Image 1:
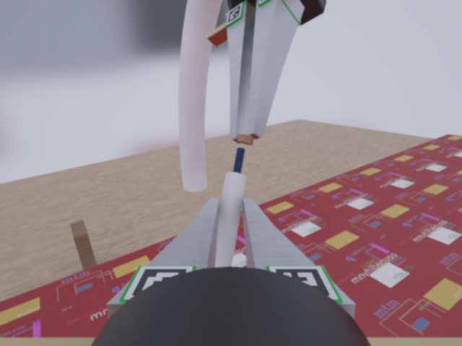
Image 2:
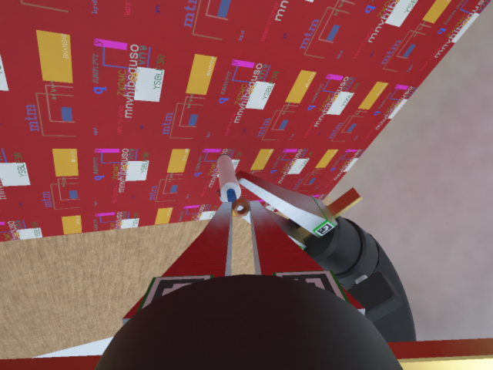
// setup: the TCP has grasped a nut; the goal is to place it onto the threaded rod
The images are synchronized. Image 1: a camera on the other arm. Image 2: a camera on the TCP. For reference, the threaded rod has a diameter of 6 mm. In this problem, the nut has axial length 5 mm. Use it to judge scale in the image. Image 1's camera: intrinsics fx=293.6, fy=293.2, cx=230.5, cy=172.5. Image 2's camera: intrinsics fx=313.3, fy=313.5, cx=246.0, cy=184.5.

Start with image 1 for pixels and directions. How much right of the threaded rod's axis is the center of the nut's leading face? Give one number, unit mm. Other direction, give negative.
1.7
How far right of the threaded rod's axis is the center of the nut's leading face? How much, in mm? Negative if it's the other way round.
1.7
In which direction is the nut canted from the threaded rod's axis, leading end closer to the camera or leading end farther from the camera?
Farther
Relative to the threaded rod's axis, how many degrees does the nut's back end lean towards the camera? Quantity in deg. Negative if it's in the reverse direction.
14
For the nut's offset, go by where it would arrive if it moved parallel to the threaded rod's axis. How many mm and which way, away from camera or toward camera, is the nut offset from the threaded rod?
3.7 mm toward the camera.
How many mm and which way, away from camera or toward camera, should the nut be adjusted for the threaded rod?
3.7 mm away from the camera.
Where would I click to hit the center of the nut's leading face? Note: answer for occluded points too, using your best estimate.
(244, 143)
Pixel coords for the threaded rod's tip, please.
(241, 148)
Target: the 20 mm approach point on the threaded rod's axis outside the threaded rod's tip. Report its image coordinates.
(245, 122)
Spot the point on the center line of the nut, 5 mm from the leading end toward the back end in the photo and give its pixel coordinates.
(246, 136)
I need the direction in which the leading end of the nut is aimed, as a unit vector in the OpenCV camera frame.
[-0.25, 0.97, -0.02]
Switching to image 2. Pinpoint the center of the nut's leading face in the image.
(239, 205)
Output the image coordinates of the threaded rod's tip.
(232, 202)
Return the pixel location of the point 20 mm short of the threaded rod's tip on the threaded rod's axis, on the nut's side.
(235, 214)
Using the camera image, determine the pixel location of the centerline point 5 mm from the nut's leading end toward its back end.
(242, 209)
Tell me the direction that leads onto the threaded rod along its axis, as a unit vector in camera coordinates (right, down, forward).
[-0.11, -0.30, 0.95]
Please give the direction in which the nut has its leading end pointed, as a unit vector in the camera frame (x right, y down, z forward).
[-0.33, -0.39, 0.86]
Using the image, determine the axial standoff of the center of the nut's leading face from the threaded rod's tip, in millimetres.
2.9 mm
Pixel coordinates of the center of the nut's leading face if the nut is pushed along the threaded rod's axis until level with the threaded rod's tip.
(239, 204)
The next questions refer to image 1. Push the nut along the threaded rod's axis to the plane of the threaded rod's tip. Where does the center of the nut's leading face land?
(244, 147)
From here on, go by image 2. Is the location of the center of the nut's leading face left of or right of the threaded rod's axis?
Right
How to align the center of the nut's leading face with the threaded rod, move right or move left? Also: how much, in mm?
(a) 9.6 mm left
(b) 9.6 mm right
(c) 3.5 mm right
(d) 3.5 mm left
d
